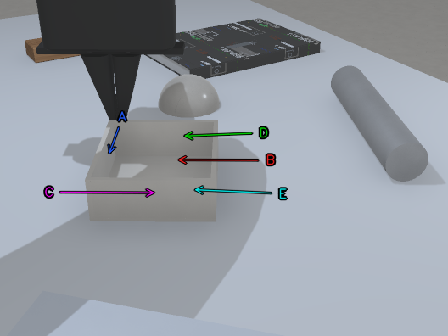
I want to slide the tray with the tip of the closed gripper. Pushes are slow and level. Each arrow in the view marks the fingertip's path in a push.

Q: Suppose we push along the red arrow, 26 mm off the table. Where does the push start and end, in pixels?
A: From [257, 160] to [178, 159]

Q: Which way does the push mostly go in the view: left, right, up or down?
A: left

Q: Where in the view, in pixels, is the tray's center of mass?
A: [158, 173]

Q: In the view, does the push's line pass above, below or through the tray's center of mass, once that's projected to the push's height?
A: Through it

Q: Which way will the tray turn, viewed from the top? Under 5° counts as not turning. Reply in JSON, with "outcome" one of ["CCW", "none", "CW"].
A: {"outcome": "none"}
